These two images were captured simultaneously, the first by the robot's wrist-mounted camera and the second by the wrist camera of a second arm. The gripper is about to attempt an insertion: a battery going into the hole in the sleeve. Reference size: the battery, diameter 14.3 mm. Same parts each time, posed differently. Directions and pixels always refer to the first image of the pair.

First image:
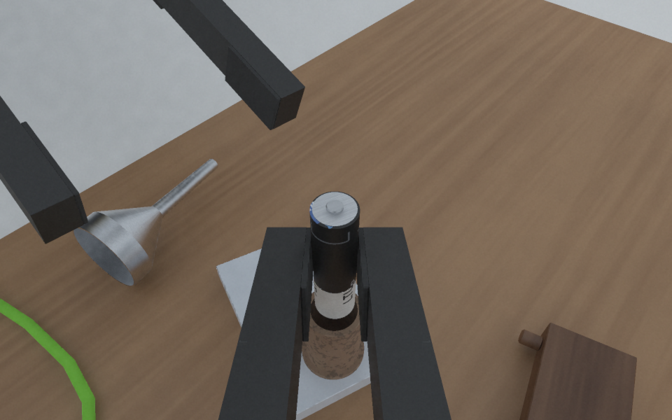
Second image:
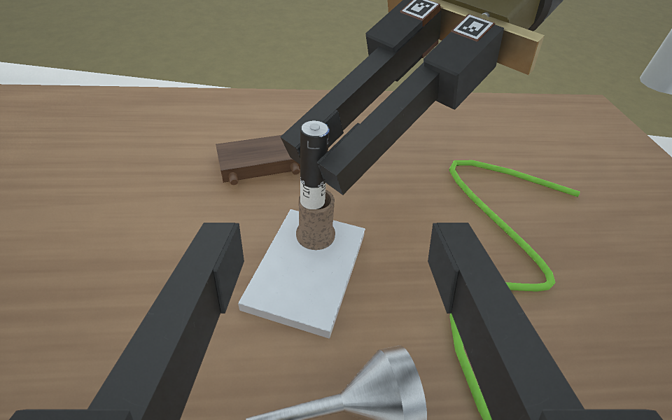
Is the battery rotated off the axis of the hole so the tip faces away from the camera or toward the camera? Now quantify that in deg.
0.0°

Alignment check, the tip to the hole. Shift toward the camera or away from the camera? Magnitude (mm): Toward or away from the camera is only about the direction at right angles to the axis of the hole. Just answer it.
3.0 mm toward

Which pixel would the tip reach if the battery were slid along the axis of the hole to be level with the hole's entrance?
(334, 301)

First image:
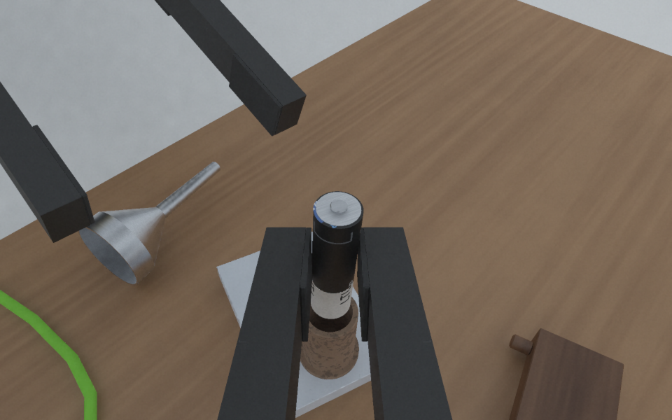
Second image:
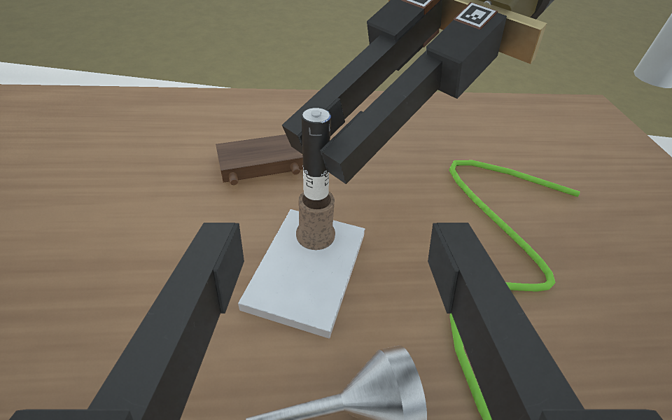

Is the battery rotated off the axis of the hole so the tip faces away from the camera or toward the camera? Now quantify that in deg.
0.1° toward

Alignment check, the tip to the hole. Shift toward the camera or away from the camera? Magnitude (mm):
0.5 mm toward

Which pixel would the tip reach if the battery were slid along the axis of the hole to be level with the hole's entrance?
(330, 310)

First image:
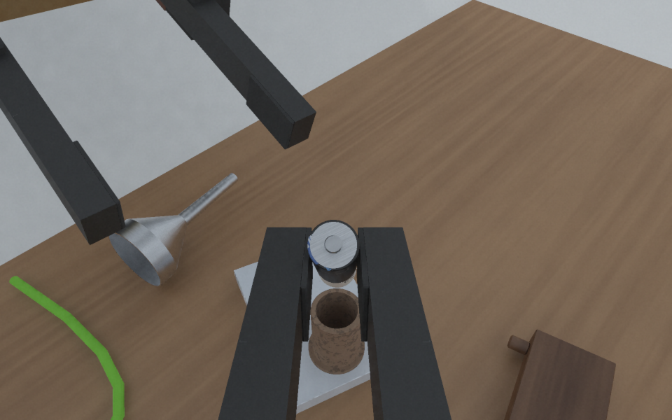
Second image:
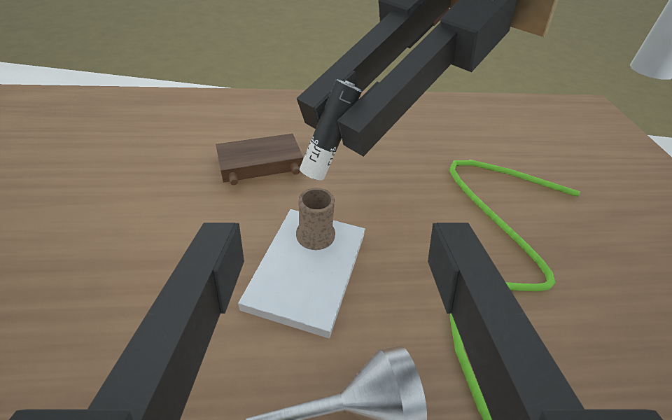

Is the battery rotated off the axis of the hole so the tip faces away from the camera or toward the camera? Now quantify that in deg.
29.0° away

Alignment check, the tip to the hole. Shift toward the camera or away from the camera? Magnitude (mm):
4.5 mm toward

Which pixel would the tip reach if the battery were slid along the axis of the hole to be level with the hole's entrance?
(336, 300)

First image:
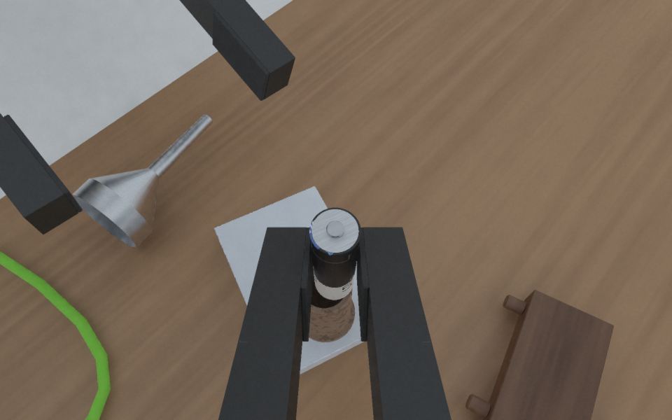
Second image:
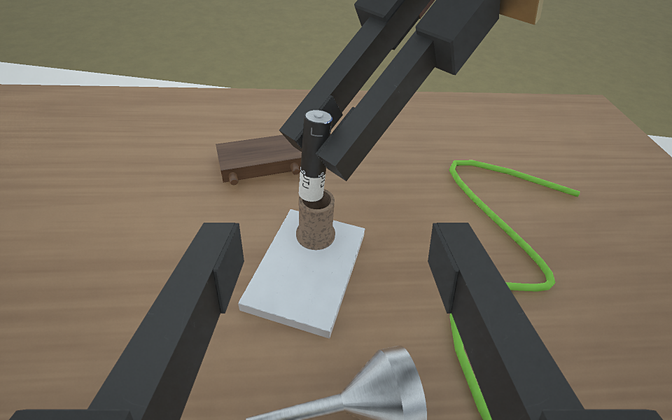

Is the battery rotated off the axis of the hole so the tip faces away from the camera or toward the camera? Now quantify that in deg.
5.7° away

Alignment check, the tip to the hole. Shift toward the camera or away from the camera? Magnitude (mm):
1.1 mm toward

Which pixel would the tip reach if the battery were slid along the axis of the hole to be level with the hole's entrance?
(334, 283)

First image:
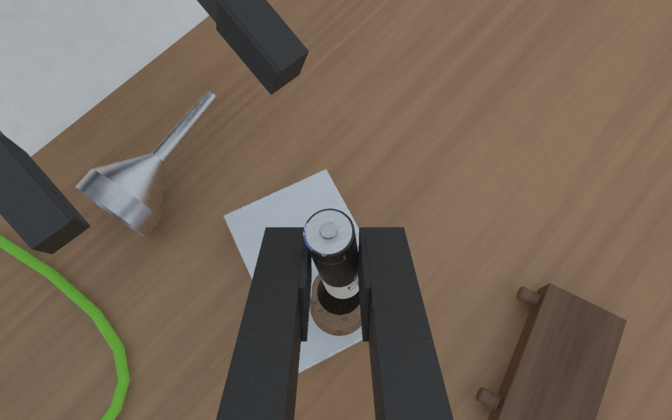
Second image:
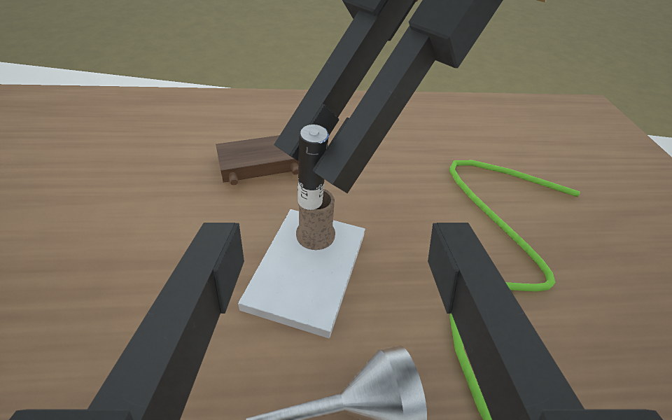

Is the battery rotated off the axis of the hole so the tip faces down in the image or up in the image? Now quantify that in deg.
2.9° down

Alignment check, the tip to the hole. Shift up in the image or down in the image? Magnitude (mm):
4.2 mm down

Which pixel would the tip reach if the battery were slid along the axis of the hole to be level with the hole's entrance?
(343, 280)

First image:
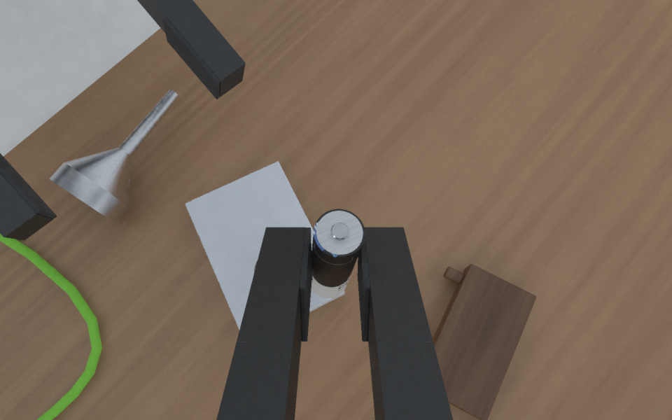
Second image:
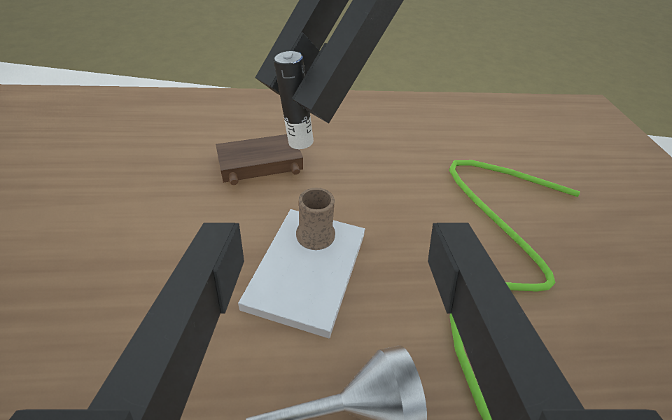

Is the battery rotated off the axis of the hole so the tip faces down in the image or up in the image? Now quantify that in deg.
5.2° down

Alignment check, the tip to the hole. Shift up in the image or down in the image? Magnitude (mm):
7.7 mm up

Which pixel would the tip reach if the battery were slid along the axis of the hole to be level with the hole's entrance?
(328, 289)
